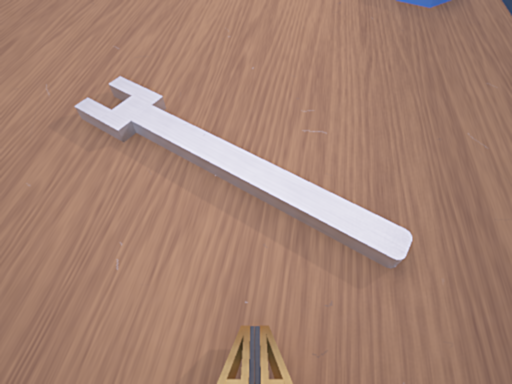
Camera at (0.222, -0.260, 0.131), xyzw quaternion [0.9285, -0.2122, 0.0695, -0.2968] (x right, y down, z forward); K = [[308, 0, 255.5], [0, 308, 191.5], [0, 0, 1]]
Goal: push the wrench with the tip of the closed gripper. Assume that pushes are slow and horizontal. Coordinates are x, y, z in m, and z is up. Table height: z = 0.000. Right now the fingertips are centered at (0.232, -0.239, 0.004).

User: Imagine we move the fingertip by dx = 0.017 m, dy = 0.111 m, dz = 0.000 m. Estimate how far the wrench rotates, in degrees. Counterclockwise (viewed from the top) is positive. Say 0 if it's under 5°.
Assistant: 0
